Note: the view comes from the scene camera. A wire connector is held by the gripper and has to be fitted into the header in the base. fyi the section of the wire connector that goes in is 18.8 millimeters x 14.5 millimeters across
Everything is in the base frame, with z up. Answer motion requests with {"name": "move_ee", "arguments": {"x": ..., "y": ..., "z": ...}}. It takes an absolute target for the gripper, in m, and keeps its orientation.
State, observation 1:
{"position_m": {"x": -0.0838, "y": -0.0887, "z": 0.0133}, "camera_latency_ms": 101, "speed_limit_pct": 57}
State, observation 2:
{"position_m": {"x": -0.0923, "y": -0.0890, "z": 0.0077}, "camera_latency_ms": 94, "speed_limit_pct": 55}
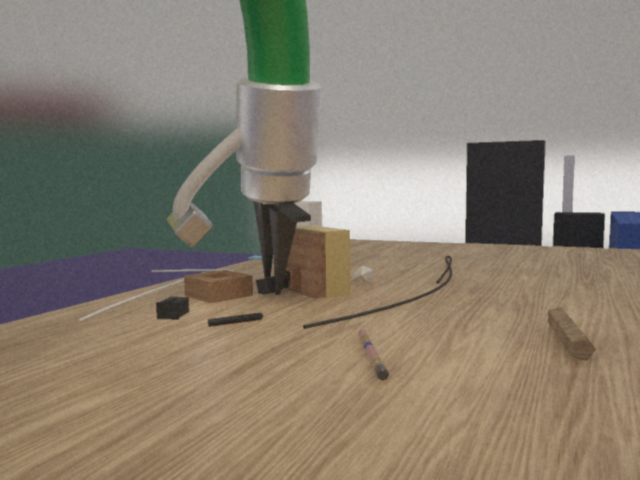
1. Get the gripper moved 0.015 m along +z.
{"name": "move_ee", "arguments": {"x": -0.0923, "y": -0.0890, "z": 0.0227}}
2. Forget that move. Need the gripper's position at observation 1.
{"x": -0.0838, "y": -0.0887, "z": 0.0133}
